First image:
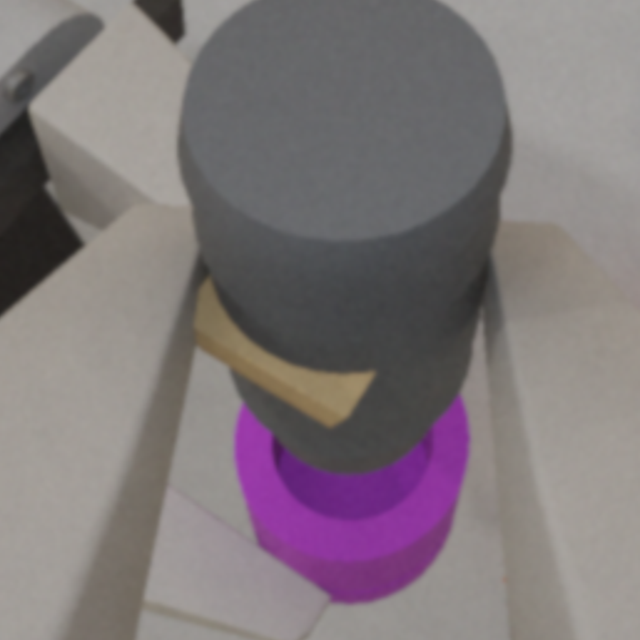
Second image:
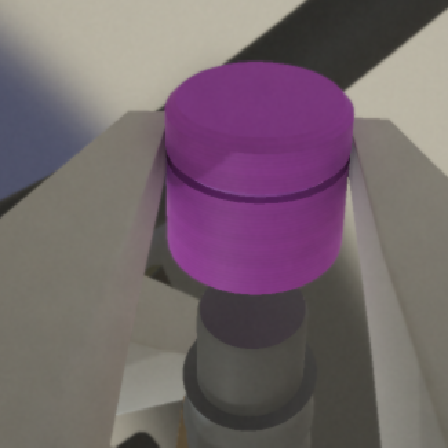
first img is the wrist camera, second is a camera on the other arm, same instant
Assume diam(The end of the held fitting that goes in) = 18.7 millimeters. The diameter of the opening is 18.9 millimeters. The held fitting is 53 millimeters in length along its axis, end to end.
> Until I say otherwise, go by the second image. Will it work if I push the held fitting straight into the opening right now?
Yes. It's lined up and straight, so guide it straight in.
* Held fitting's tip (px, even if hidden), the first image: (352, 387)
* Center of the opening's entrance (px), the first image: (352, 435)
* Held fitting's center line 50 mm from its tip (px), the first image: (346, 124)
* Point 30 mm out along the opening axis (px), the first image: (351, 330)
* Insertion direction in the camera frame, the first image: [-0.06, 0.60, 0.80]
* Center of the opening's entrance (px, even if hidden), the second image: (255, 230)
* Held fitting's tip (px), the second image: (252, 305)
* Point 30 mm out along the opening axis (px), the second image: (250, 370)
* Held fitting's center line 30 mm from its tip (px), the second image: (247, 431)
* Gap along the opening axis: 15.3 mm
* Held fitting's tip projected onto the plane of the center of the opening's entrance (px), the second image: (255, 230)
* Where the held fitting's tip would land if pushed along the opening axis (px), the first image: (353, 435)
